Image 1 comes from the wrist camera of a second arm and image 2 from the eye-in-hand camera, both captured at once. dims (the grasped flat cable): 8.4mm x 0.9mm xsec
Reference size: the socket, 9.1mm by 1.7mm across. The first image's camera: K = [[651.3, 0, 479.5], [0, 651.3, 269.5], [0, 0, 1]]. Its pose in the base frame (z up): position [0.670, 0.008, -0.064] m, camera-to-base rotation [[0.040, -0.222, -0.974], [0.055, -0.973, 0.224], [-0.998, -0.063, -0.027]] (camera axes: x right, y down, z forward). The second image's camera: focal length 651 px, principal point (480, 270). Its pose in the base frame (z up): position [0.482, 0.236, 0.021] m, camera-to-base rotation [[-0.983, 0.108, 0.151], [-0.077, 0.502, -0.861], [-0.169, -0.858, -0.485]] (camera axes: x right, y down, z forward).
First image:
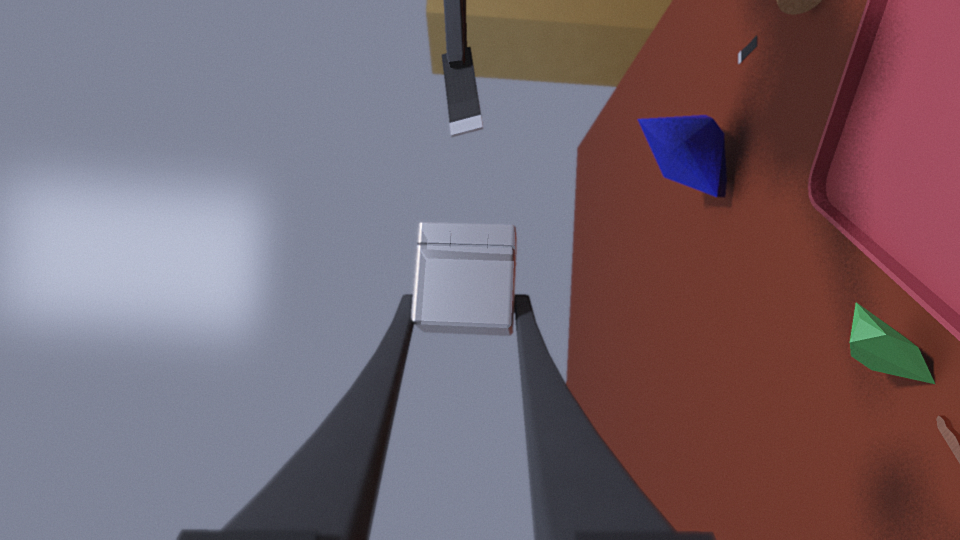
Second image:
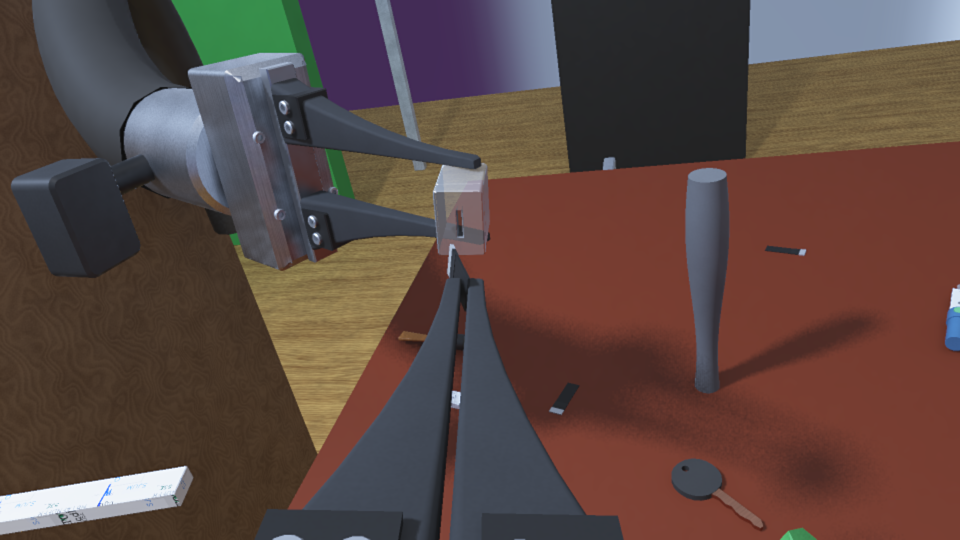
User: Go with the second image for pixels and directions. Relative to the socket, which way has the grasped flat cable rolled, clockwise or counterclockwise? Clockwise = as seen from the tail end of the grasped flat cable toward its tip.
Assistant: Clockwise

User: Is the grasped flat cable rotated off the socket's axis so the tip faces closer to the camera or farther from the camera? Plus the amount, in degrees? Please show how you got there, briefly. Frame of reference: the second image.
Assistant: Tip at (450, 258)
20 mm back along its center line: (461, 282)
If it were straight, that would be at (441, 297)
The difference has a component of 16.8 px closer to the camera
At about 3.35 px/mm, that's 16.8 / 3.35 = 5.0 mm
Its tail end leans asin(5.0 / 20) = 14° that way, so its tip points farther from the camera
=> Farther, 14°

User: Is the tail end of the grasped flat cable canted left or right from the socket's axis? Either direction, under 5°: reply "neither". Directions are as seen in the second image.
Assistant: Right

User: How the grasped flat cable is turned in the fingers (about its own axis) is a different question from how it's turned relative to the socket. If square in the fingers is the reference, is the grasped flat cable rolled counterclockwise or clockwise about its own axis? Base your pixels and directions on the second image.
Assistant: Clockwise

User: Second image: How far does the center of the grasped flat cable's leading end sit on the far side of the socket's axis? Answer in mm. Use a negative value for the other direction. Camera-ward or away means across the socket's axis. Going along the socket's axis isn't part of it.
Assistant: -2.2
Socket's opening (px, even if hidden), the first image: (469, 232)
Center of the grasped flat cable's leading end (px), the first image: (467, 132)
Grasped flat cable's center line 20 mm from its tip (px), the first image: (459, 75)
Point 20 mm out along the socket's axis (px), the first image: (474, 155)
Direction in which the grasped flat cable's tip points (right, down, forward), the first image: [0.11, 0.87, -0.49]
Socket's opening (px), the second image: (459, 224)
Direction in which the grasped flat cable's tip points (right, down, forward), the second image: [-0.18, -0.31, 0.93]
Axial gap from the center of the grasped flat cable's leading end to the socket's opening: 26.4 mm
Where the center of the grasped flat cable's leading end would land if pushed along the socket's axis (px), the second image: (460, 217)
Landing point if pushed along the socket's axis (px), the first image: (460, 232)
